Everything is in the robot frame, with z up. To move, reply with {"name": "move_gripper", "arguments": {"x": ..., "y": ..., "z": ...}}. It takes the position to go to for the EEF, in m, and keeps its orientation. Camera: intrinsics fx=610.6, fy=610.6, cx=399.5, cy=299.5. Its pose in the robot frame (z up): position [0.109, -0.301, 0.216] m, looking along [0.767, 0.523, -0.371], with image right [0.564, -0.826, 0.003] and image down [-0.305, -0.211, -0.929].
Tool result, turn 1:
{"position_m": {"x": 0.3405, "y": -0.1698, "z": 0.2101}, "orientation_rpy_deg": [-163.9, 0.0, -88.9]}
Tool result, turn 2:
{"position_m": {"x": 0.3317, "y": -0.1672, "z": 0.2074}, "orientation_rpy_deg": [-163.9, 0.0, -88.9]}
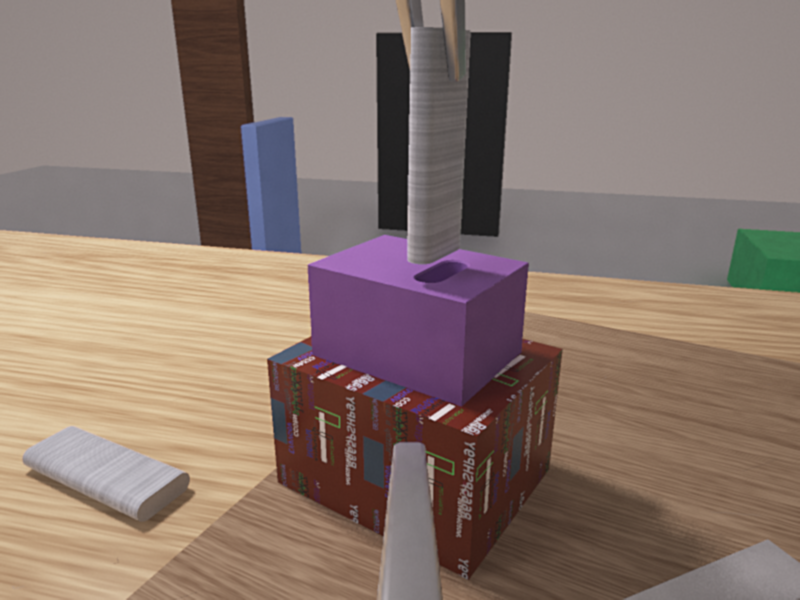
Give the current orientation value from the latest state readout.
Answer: [-163.9, 0.0, -88.9]
